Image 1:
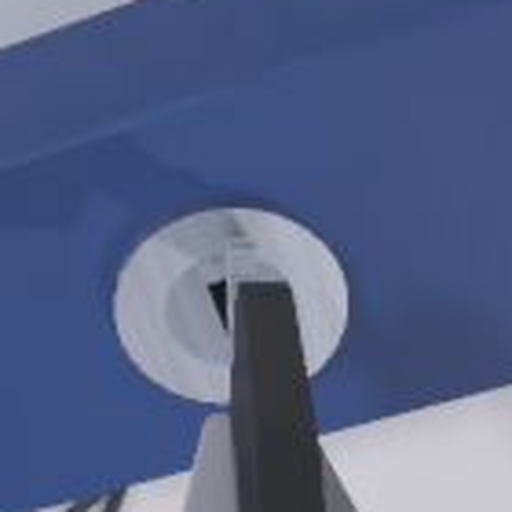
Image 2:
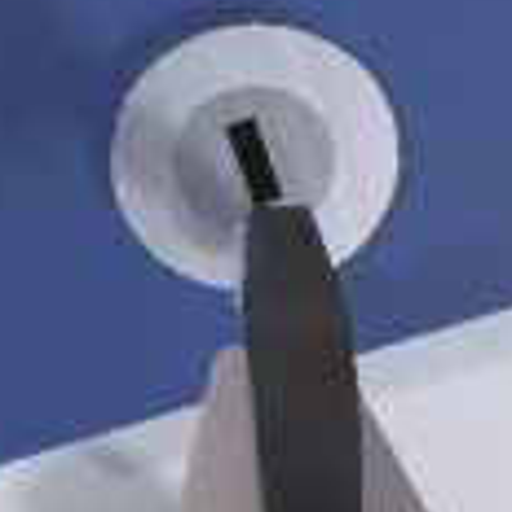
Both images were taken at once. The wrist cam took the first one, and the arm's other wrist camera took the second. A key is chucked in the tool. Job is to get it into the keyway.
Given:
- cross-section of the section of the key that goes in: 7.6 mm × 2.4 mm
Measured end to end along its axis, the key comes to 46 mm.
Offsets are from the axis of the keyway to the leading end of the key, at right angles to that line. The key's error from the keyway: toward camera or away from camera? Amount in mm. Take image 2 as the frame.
Away from camera, 7.7 mm.
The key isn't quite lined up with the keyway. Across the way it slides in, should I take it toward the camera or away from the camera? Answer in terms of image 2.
toward
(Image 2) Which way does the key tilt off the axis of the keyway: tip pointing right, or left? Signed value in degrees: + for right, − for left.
-1
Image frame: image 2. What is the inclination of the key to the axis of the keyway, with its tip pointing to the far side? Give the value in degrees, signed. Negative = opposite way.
+3
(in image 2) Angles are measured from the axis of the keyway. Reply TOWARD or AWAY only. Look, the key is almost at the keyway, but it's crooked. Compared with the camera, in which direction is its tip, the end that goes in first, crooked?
AWAY
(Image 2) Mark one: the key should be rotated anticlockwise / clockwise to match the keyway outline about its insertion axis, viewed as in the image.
anticlockwise
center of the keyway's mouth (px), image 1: x=230, y=311
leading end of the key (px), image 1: x=238, y=248
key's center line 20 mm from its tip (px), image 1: x=252, y=386
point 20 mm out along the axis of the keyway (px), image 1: x=243, y=445
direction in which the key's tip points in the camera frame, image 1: [0.03, -0.50, 0.87]
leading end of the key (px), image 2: x=247, y=252
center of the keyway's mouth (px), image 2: x=254, y=162
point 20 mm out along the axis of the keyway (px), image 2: x=276, y=271
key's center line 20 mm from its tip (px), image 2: x=268, y=364
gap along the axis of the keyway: 0.0007 m
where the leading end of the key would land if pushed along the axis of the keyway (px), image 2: x=246, y=248
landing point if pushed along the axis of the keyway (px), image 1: x=238, y=244
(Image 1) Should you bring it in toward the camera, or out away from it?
Out away from it
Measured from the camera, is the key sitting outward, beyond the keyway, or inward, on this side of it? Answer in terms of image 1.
Inward
